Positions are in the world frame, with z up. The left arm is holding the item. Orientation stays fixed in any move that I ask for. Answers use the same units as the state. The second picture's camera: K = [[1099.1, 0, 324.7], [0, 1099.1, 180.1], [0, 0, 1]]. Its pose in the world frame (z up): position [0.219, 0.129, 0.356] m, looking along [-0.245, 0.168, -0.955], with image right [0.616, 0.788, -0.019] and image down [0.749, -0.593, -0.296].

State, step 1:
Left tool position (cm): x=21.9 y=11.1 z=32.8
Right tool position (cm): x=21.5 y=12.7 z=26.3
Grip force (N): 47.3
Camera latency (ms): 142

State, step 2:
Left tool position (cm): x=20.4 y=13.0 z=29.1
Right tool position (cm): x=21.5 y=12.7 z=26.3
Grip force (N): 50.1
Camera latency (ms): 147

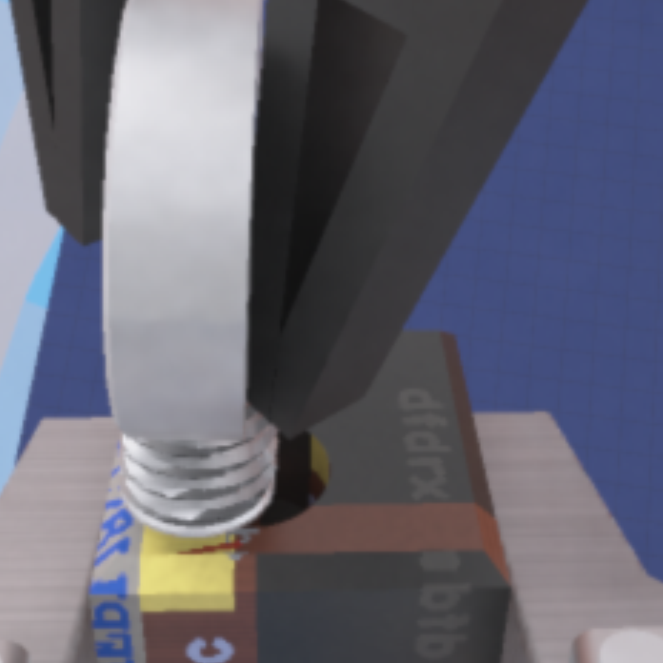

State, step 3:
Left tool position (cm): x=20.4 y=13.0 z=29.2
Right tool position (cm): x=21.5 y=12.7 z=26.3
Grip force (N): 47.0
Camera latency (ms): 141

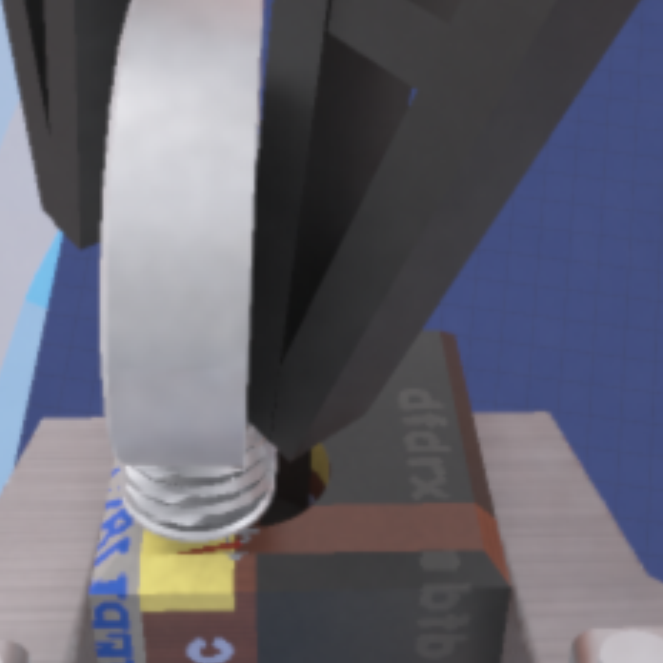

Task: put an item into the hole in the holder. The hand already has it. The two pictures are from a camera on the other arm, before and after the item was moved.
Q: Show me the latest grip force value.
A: 47.0 N
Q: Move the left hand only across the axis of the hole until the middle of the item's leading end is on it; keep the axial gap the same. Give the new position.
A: x=20.4 y=13.4 z=29.0
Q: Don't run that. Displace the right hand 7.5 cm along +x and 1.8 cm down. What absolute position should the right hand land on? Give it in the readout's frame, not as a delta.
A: x=29.0 y=12.7 z=24.5
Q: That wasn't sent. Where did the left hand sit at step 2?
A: x=20.4 y=13.0 z=29.1
